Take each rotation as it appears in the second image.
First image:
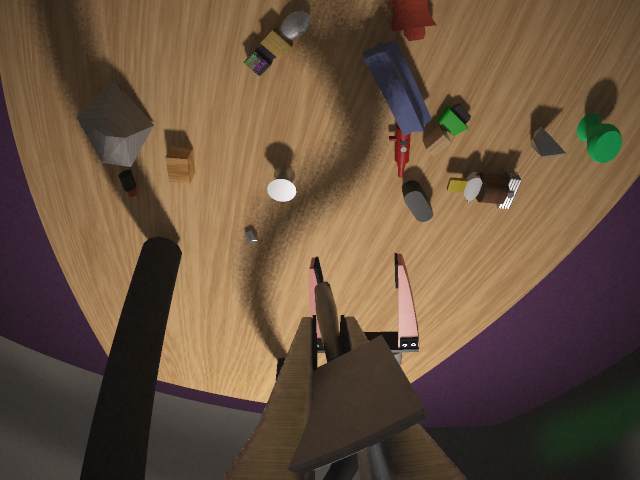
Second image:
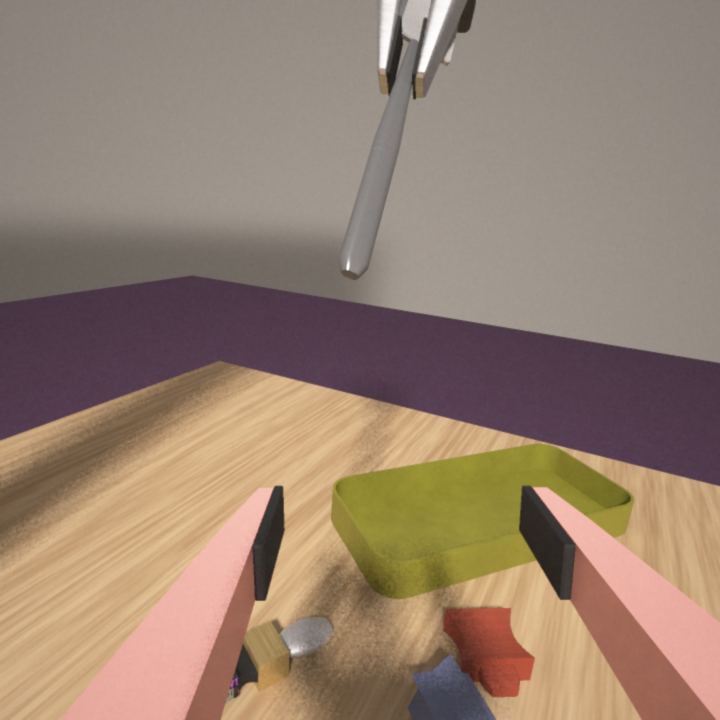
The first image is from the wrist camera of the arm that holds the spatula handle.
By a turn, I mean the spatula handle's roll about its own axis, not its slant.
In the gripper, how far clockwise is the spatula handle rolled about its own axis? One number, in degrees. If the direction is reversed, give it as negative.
+29
